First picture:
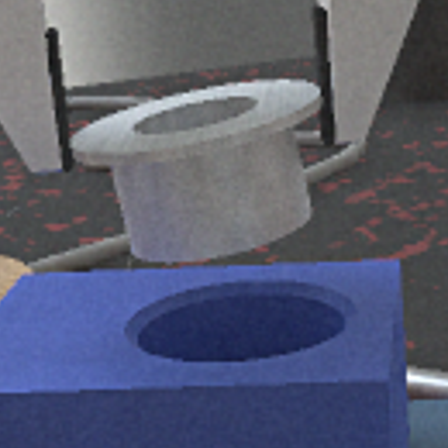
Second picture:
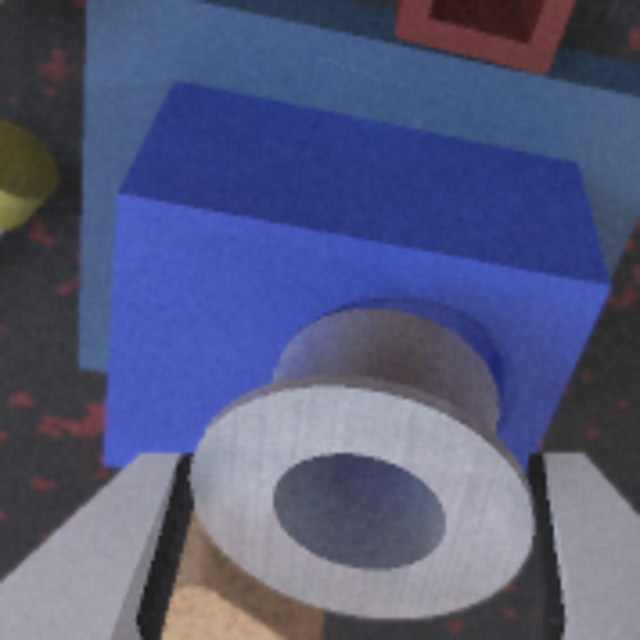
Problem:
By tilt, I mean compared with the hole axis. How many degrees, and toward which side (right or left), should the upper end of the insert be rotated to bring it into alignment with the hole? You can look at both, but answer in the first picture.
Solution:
7° to the right
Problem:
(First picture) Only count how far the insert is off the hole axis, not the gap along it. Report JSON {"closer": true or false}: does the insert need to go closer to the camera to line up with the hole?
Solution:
{"closer": true}
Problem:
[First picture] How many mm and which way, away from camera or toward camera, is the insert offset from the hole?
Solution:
11.9 mm away from the camera.
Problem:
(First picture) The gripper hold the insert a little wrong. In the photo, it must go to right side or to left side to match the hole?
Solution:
Right side
